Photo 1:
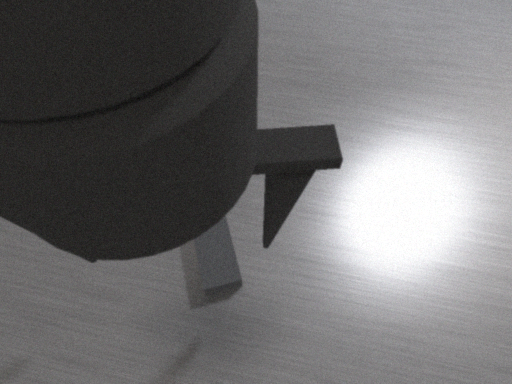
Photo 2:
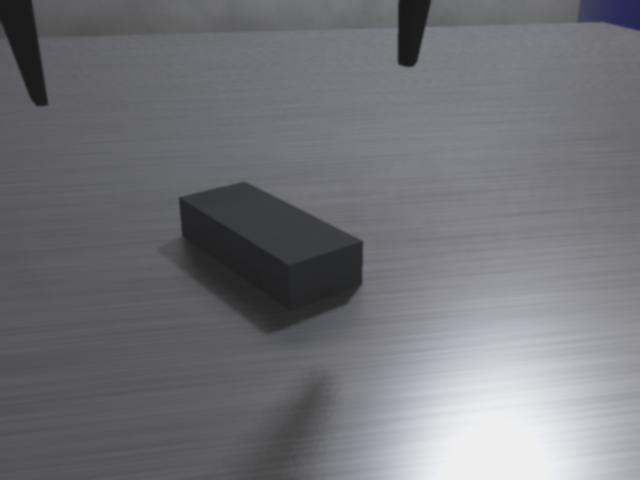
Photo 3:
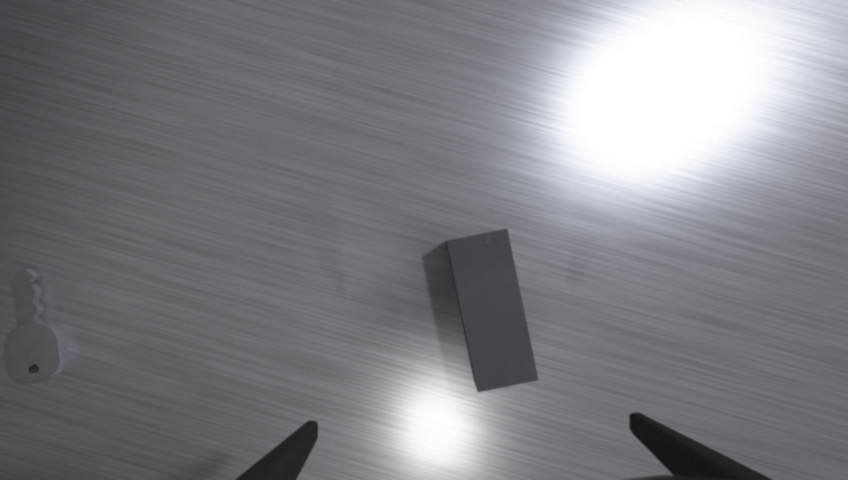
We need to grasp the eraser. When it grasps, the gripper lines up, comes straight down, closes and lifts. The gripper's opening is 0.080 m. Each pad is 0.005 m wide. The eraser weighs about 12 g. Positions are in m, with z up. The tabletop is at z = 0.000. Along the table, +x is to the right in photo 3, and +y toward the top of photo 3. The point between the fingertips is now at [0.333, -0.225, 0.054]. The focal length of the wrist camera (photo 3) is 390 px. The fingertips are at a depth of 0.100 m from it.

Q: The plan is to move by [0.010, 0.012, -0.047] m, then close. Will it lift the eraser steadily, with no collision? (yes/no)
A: yes

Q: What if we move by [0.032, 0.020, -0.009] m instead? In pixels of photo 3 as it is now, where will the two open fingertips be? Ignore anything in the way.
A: [439, 342] and [727, 335]

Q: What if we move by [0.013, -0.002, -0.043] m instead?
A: [385, 378] and [604, 373]

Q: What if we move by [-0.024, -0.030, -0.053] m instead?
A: [296, 443] and [499, 438]

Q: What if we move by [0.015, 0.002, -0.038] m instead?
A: [389, 372] and [615, 366]
